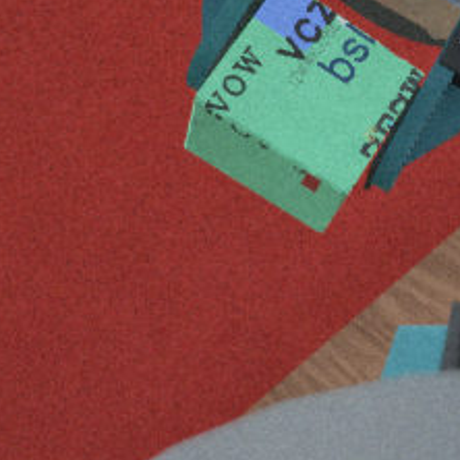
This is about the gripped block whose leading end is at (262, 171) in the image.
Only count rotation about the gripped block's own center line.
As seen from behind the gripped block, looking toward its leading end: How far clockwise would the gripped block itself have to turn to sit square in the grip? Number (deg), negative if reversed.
+6
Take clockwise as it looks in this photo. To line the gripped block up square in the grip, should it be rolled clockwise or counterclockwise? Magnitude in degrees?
Counterclockwise, 6°
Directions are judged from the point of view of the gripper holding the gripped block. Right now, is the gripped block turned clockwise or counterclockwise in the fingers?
Counterclockwise
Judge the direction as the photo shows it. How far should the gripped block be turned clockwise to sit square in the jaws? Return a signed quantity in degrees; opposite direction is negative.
-6
